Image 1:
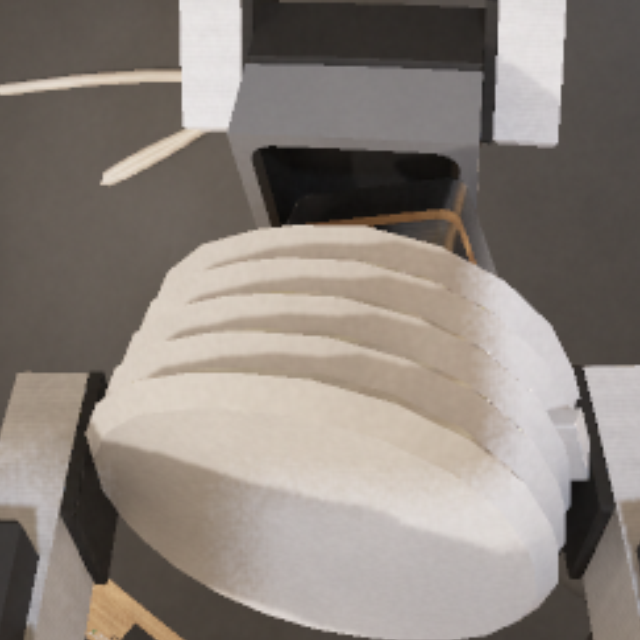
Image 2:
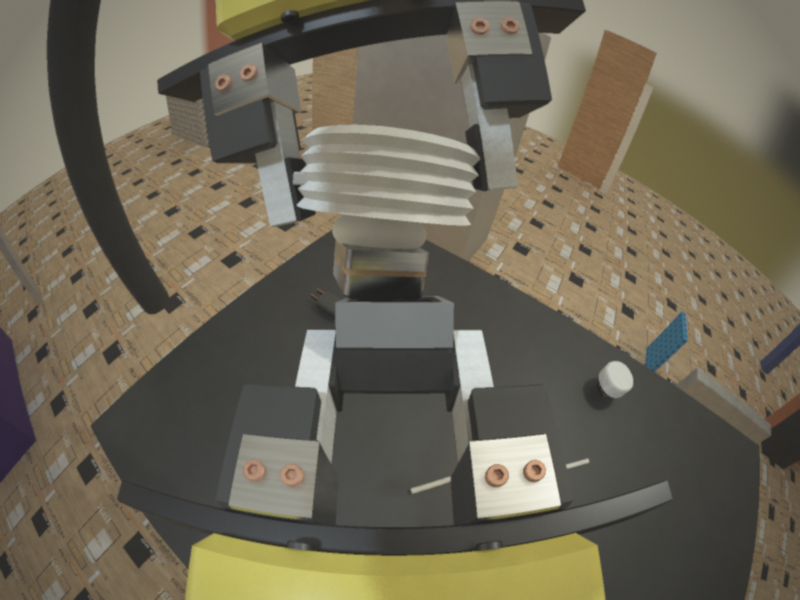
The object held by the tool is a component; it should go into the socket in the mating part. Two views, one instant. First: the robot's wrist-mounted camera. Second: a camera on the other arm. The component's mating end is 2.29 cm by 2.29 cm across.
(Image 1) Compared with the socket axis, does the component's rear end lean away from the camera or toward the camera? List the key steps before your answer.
If it were straight, the component would be seen about 59° from end-on
It's seen about 45° from end-on
Its rear end leans 59 - 45 = 14° toward the camera, so its tip points away from the camera
=> toward
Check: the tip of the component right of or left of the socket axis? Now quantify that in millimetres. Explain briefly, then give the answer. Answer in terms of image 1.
Tip at [405, 251], socket at [360, 210]
Gap along the axis ≈ 3.3 mm
Pushed straight in, it lands at [407, 229]
Its miss has a component of 49.3 px right
Scale that way ≈ 7.75 px/mm
Offset = 49.3 / 7.75 = 6.4 mm
=> right, 6.4 mm
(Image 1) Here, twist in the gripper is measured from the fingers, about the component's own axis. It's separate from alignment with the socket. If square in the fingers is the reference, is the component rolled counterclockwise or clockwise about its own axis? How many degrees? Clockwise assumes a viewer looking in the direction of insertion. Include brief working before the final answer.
Across its tip, its midline runs from [329, 258] to [486, 244]
Square in the fingers, that would run from [324, 236] to [488, 267]
So it's rolled about 21° counterclockwise
=> counterclockwise, 21°
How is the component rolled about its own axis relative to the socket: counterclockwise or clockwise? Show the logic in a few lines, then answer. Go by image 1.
Across its tip, its midline runs from [329, 258] to [486, 244]
Matched to the socket, that would run from [324, 238] to [488, 264]
So it's rolled about 19° counterclockwise
=> counterclockwise
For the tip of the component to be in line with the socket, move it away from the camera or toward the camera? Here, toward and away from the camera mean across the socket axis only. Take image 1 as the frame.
toward
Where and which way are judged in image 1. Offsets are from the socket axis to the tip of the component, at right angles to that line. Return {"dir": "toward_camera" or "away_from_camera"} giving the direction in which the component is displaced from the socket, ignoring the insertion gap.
{"dir": "away_from_camera"}
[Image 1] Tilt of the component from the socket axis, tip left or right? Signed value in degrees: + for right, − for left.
8
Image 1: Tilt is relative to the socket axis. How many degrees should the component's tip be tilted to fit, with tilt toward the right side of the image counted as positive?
-8°
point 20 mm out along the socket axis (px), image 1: [339, 352]
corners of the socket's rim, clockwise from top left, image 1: [256, 150], [451, 159], [450, 263], [285, 252]
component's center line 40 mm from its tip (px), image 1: [317, 522]
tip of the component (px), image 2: [374, 286]
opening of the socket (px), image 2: [394, 298]
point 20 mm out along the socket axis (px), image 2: [394, 229]
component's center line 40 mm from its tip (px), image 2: [390, 151]
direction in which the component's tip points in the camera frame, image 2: [-0.12, 0.94, 0.32]
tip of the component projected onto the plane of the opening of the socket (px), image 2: [374, 297]
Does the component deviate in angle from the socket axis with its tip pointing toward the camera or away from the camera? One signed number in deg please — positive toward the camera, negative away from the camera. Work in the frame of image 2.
-15
